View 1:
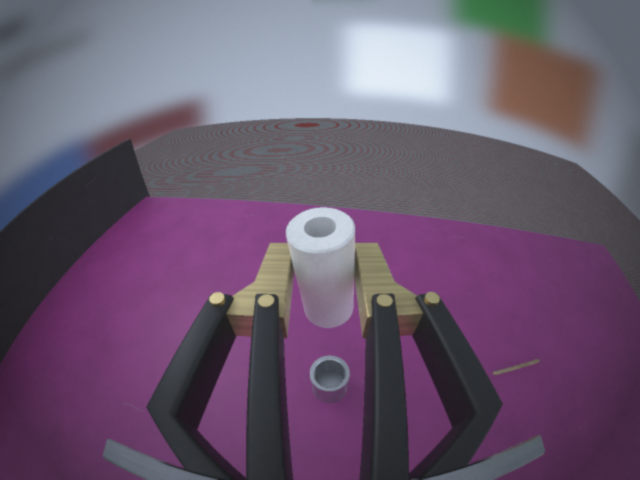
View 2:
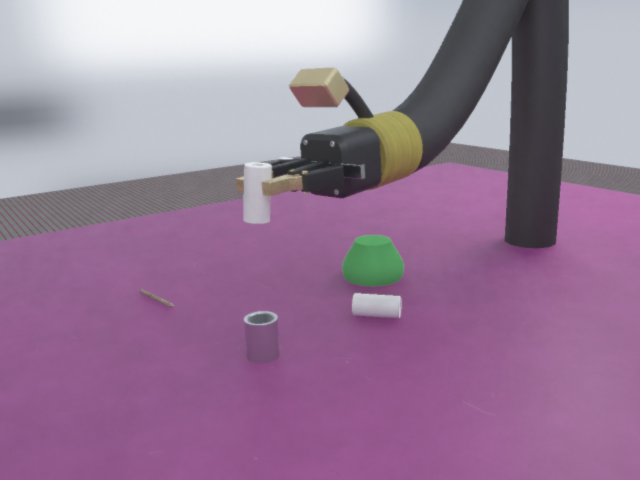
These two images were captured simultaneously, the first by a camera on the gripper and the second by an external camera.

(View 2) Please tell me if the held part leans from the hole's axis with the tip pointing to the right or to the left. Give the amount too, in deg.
5° left
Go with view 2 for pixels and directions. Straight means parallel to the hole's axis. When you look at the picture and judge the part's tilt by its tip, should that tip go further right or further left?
The tip should go further right.
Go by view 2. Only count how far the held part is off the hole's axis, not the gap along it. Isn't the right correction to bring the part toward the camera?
Yes
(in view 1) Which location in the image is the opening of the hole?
(329,372)
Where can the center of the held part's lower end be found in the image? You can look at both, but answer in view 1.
(328,306)
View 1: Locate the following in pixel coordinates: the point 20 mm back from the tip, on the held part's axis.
(325,280)
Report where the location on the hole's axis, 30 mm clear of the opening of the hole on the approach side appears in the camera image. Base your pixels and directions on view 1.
(329,356)
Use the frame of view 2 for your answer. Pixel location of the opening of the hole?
(260,318)
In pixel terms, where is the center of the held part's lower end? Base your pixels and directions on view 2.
(256,220)
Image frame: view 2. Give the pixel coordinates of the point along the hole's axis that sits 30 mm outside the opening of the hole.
(258,286)
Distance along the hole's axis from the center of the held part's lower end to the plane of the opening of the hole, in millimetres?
91 mm
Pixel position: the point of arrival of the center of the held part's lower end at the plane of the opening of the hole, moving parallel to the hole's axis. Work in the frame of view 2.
(262,317)
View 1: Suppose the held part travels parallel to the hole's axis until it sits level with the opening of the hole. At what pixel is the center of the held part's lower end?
(329,375)
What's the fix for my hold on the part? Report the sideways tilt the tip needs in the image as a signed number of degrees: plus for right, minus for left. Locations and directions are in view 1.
-3°
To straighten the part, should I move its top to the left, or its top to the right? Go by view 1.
Top to the right
